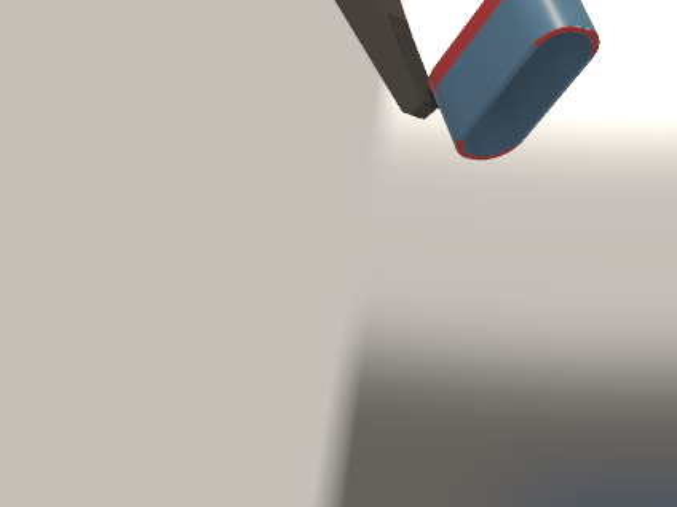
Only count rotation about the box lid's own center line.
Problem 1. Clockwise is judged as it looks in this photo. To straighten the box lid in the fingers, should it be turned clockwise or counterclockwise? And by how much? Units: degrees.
Clockwise, 15°
